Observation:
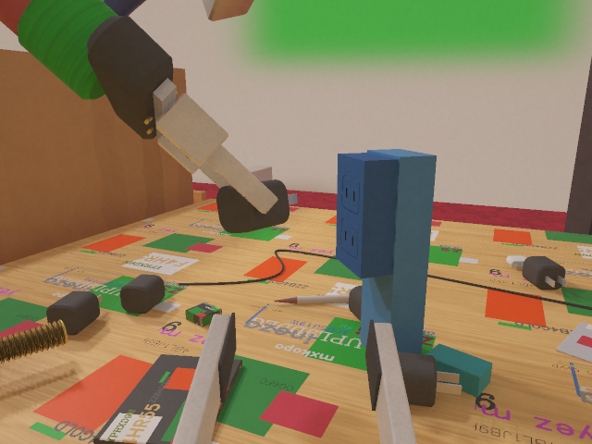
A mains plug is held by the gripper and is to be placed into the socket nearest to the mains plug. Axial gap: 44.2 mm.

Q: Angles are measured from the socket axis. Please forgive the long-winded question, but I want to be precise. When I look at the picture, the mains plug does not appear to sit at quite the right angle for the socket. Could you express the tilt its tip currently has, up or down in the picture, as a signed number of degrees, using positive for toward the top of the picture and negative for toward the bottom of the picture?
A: +5°

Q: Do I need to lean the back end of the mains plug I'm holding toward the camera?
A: No.

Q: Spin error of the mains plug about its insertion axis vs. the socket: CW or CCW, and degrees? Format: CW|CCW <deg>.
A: CCW 12

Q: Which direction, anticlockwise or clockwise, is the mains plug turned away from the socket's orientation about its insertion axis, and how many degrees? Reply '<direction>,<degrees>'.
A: anticlockwise,12

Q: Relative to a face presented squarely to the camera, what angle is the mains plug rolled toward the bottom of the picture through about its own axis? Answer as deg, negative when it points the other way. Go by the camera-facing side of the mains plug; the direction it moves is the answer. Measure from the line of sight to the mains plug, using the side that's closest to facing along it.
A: 4

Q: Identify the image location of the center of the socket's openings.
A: (350, 194)

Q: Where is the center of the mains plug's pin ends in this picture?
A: (289, 199)

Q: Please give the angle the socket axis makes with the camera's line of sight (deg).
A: 67

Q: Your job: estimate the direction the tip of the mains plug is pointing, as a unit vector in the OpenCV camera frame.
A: [0.63, -0.17, 0.76]

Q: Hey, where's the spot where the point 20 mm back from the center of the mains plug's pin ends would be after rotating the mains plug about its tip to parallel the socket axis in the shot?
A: (259, 201)

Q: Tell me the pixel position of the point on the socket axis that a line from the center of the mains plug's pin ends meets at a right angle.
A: (288, 198)

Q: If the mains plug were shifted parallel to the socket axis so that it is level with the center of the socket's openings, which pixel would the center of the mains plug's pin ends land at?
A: (351, 194)

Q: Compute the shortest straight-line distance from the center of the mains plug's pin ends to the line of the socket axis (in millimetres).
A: 2.7
